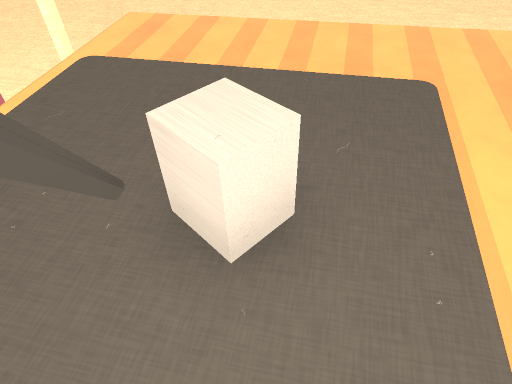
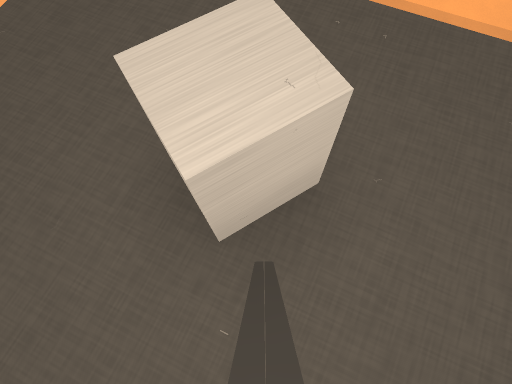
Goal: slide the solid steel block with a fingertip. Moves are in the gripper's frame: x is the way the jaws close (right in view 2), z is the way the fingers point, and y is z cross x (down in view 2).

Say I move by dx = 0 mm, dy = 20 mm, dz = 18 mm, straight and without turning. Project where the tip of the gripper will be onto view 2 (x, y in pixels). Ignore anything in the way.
[264, 281]

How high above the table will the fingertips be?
9 mm

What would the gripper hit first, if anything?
Nothing
